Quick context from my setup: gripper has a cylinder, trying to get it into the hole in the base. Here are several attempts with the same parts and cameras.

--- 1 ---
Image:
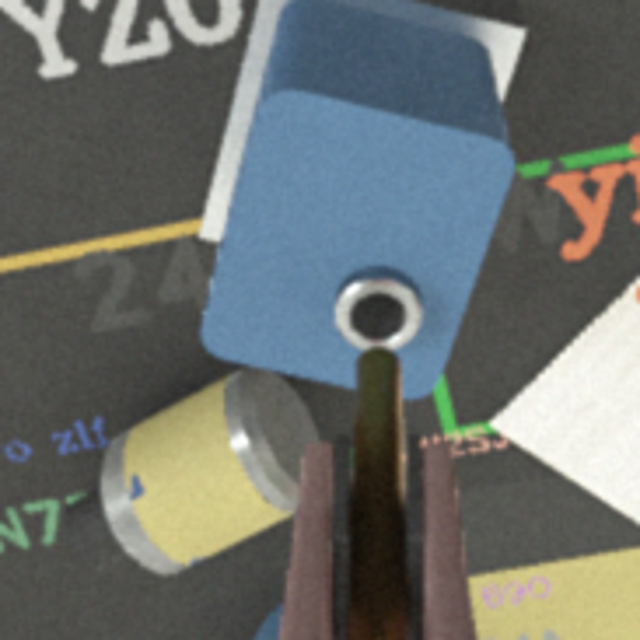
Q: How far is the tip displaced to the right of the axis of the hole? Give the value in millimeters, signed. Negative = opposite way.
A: 0.0
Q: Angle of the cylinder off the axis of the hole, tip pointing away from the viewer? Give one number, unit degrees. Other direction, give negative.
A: 0
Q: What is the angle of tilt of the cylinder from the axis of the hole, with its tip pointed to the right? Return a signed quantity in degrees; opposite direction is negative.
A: 0
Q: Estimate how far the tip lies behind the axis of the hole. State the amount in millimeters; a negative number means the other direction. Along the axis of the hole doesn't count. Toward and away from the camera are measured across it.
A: 0.0

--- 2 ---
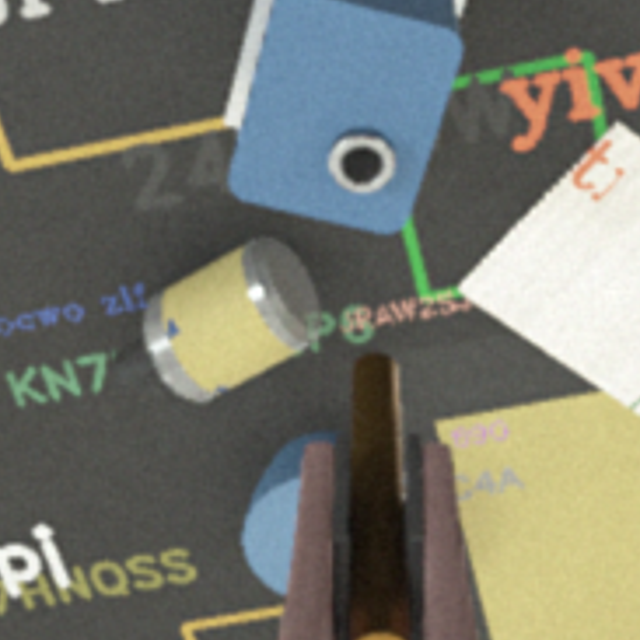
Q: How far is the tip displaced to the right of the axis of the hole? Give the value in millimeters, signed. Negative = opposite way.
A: +2.3
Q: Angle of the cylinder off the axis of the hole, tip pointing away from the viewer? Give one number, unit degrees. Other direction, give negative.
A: +2
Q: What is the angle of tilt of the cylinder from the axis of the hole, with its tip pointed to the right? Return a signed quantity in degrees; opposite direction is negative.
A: -1
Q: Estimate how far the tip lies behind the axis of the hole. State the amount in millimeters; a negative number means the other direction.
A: -6.9
